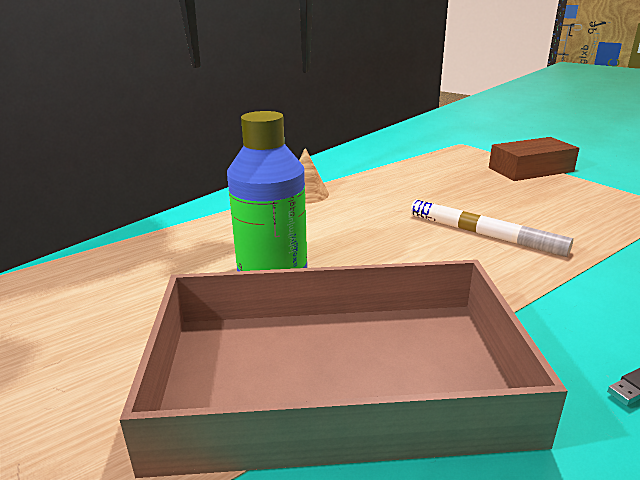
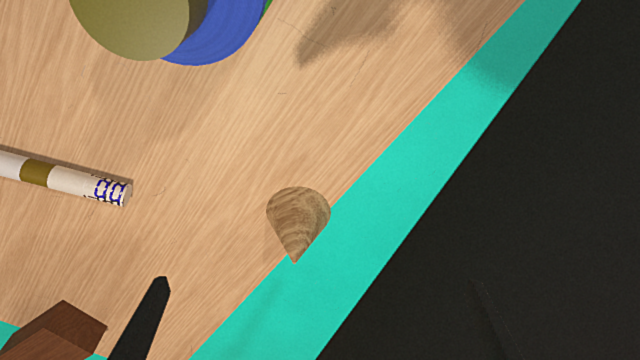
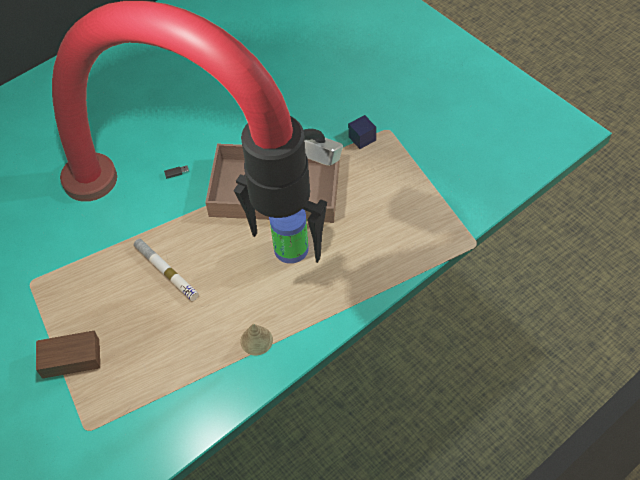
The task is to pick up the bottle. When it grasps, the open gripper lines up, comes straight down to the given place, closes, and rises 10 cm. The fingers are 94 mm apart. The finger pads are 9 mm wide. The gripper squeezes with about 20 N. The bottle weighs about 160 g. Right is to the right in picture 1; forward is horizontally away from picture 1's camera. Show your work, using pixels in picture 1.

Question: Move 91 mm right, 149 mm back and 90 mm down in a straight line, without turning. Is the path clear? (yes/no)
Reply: Path of the gripper's tip: [249, 69] to [376, 256]
Height above the table: 140 mm to 50 mm
After 108 mm, a finger hits the bottle at [248, 156].
Answer: no
